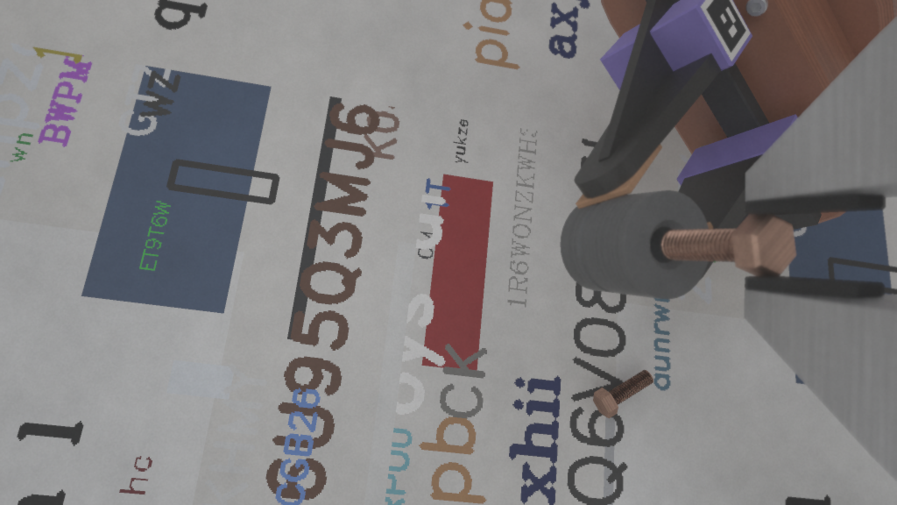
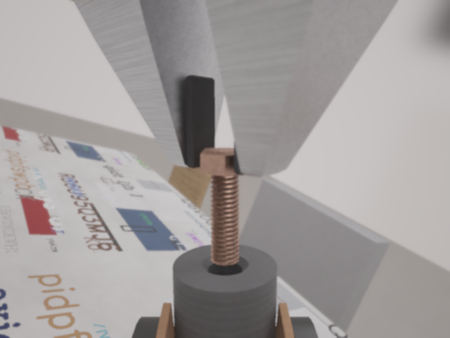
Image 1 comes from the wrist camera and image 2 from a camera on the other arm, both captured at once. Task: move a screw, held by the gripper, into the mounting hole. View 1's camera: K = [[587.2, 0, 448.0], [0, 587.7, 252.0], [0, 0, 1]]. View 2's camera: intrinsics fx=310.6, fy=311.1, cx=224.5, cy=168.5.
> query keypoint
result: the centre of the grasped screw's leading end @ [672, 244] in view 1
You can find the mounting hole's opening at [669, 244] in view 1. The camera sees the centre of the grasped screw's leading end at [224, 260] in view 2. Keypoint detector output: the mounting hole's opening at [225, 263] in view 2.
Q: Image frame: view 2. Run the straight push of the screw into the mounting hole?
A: Yes. It's lined up and straight, so slide it straight in.
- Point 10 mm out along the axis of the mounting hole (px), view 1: [708, 245]
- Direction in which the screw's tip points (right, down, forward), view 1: [-0.38, -0.02, 0.93]
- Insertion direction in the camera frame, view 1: [-0.38, -0.02, 0.93]
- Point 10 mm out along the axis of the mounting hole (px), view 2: [225, 217]
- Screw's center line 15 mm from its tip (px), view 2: [224, 189]
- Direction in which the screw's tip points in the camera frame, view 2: [0.00, 0.99, 0.16]
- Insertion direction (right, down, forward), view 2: [0.00, 0.99, 0.16]
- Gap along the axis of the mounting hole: 1 mm
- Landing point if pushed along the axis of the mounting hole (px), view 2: [224, 263]
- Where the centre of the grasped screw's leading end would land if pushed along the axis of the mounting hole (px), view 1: [669, 244]
